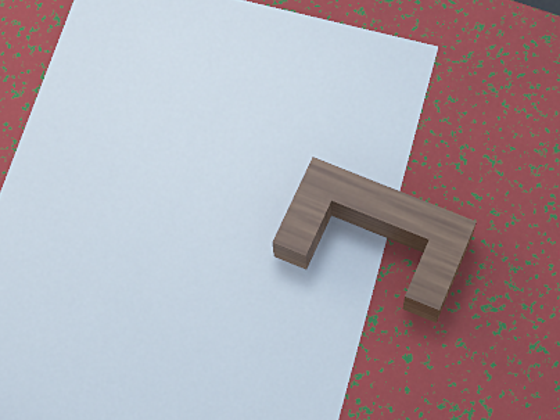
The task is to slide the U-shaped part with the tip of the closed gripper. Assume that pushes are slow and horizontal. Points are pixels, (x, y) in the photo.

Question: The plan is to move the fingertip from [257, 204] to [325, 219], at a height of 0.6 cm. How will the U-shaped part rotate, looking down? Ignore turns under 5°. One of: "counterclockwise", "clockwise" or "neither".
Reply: neither
